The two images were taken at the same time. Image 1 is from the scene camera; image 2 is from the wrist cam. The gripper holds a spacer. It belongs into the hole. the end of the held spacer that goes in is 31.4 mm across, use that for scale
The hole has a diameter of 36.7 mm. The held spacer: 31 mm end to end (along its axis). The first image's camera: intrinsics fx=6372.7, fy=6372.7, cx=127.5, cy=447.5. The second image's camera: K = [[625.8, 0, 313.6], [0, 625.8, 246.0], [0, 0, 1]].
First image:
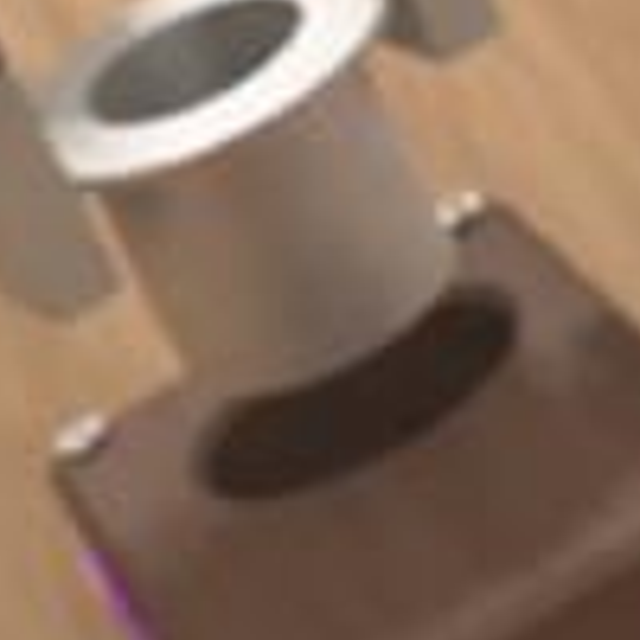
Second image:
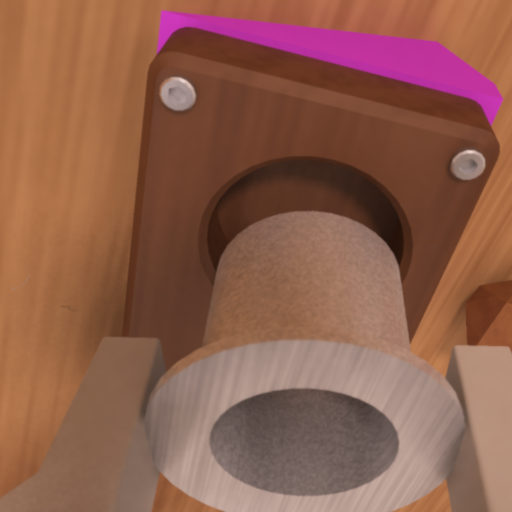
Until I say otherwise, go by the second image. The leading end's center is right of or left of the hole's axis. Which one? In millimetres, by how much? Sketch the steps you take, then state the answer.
Leading end at (308, 284), hole at (304, 252)
Gap along the axis ≈ 10.0 mm
Pushed straight in, it lands at (310, 250)
Its miss has a component of 5.3 px right
Scale that way ≈ 5.42 px/mm
Offset = 5.3 / 5.42 = 1.0 mm
Answer: right, 1.0 mm
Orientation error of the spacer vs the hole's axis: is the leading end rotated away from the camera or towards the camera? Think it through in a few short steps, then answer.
If it were straight, the spacer would be seen about 39° from end-on
It's seen about 43° from end-on
Its tail end leans 43 - 39 = 4° away from the camera, so its leading end points towards the camera
Answer: towards
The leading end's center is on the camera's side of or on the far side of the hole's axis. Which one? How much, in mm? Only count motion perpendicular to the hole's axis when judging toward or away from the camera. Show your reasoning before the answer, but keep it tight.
The second image: leading end at (308, 284), hole at (304, 252)
The first image: leading end at (318, 306), hole at (355, 389)
Let g be the gap along the axis, d the offset away from the second image's camera, and s the offset to the right in the second image
s ≈ 1.0 mm
In the second image it looks 5.5 mm out along the axis: 0.59 g + 0.81 d - 0.01 s = 5.5
In the first image it looks 9.5 mm out along the axis: 0.92 g - 0.37 d + 0.1 s = 9.5
Solving: g = 10.0 mm, d = -0.5 mm
Answer: camera's side, 0.5 mm
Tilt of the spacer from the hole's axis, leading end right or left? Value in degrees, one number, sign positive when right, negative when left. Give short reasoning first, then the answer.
Leading end at (308, 284)
30 mm back along its center line: (304, 437)
If it were straight, that would be at (300, 427)
The difference has a component of 5.2 px right
At about 7.5 px/mm, that's 5.2 / 7.5 = 0.7 mm
Its tail end leans asin(0.7 / 30) = 1° that way, so its leading end points left
Answer: -1
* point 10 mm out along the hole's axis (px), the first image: (312, 312)
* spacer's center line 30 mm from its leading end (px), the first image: (200, 70)
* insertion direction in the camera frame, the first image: [0.46, 0.80, 0.38]
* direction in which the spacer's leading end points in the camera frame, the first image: [0.41, 0.80, 0.43]
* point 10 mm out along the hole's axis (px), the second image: (302, 286)
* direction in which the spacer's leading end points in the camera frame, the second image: [0.01, -0.64, 0.77]
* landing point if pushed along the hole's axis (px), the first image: (360, 383)
